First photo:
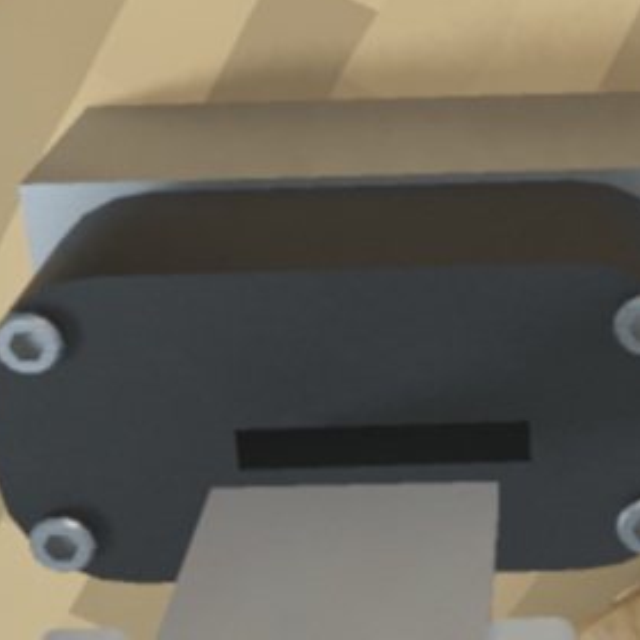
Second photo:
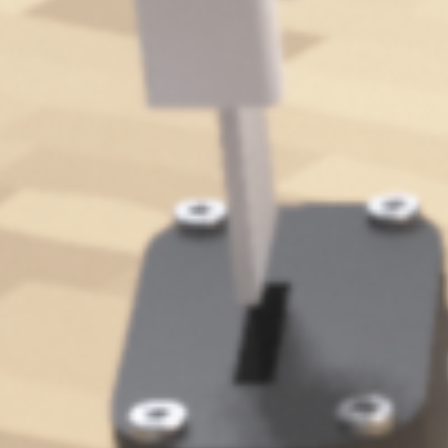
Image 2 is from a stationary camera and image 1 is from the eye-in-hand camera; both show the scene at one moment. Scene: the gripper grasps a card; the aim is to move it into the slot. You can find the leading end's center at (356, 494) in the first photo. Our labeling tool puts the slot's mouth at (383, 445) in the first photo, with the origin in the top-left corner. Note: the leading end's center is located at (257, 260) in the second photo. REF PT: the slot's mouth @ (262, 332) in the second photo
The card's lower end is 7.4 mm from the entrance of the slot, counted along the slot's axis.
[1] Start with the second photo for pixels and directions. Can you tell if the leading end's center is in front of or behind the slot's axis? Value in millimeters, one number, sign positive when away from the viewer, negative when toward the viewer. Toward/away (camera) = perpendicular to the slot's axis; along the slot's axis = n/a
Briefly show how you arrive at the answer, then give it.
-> The second photo: leading end at (257, 260), slot at (262, 332)
The first photo: leading end at (356, 494), slot at (383, 445)
Let g be the gap along the axis, d the offset away from the second photo's camera, and s the offset to the right in the second photo
s ≈ 0.3 mm
In the second photo it looks 7.4 mm out along the axis: 0.92 g + 0.39 d = 7.4
In the first photo it looks -1.5 mm across the axis (right is positive): -0.94 d - 0.34 s = -1.5
Solving: g = 7.4 mm, d = 1.5 mm
Answer: 1.5
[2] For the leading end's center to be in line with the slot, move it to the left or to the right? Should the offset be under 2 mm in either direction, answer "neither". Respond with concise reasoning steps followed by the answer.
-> Leading end at (257, 260), slot at (262, 332)
Gap along the axis ≈ 7.4 mm
Pushed straight in, it lands at (264, 326)
Its miss has a component of 2.5 px to the right
Scale that way ≈ 9.87 px/mm
Offset = 2.5 / 9.87 = 0.3 mm
Answer: neither
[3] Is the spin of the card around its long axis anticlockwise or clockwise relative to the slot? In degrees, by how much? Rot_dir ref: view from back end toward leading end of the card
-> Clockwise, 1°
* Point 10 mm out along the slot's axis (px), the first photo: (370, 512)
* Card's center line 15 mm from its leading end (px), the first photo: (330, 611)
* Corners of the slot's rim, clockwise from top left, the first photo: (234, 429), (529, 420), (531, 461), (239, 470)
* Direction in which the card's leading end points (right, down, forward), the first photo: [-0.02, -0.34, 0.94]
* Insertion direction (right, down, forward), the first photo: [-0.02, -0.34, 0.94]
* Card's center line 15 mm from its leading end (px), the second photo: (243, 122)
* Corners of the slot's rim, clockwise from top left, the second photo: (250, 283), (291, 282), (274, 383), (231, 385)
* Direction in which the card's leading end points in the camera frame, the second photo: [-0.02, 0.86, 0.52]
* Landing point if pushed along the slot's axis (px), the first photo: (366, 445)
